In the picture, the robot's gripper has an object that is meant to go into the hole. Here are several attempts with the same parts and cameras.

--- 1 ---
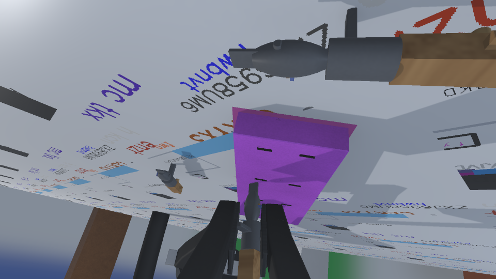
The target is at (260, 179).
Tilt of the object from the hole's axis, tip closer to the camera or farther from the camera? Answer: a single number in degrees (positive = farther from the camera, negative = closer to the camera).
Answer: +3
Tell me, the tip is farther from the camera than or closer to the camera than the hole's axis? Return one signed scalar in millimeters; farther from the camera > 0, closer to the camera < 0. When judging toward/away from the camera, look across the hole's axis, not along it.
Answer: +4.9
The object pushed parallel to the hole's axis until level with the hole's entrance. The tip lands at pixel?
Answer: (253, 182)

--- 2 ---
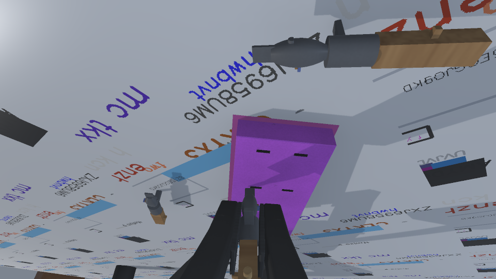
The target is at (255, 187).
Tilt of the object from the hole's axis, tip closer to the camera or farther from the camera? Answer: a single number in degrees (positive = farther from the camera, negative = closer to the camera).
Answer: +13
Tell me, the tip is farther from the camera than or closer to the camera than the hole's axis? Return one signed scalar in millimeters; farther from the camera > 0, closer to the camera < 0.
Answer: -0.1
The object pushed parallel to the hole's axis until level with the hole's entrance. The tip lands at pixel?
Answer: (250, 187)

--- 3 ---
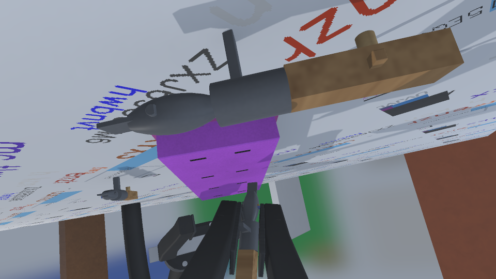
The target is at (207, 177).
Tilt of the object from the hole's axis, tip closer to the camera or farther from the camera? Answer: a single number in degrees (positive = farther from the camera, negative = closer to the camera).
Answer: +13
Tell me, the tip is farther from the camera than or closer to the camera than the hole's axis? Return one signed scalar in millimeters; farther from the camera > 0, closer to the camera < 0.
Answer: +7.6
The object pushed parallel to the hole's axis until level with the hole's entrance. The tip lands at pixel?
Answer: (250, 172)

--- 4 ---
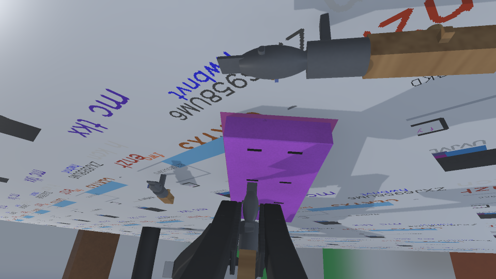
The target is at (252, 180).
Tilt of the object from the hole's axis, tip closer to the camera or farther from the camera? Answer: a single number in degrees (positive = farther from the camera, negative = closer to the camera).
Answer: 0
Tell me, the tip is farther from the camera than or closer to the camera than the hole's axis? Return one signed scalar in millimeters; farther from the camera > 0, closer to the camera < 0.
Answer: 0.0
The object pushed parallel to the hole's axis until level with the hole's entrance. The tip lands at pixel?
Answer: (252, 180)

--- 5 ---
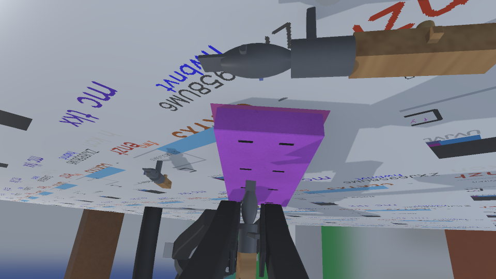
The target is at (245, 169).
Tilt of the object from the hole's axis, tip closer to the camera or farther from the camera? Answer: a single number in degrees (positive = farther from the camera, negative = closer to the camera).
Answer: -14
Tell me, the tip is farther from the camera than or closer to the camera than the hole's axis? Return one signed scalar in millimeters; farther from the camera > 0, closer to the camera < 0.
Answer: -3.0
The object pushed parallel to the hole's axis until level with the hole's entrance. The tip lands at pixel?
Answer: (251, 167)

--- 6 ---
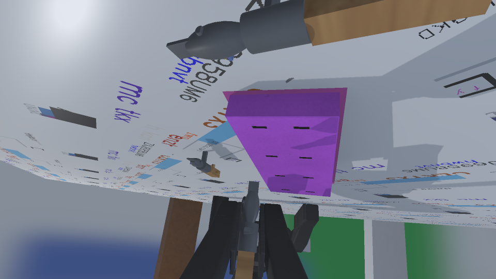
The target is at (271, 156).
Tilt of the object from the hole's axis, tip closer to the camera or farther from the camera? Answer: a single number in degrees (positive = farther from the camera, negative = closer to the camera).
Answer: +1
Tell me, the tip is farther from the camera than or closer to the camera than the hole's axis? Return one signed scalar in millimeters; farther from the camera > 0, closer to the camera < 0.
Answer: +4.4
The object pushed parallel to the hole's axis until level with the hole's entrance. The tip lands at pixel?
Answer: (257, 157)

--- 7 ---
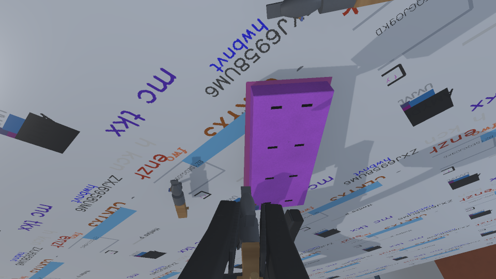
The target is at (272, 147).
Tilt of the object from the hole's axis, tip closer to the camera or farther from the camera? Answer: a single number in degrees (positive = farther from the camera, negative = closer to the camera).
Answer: +4
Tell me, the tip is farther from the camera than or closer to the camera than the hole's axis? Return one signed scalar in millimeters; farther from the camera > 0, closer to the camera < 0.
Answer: -3.8
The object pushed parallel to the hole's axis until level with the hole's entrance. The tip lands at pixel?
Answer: (240, 150)

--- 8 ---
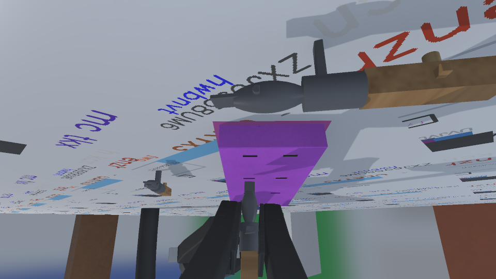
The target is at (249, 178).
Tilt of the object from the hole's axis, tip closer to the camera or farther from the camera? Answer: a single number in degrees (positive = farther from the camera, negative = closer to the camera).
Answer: +2
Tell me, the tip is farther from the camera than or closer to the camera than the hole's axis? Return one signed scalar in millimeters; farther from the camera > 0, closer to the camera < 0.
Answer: -3.6
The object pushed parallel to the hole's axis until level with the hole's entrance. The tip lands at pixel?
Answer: (249, 176)
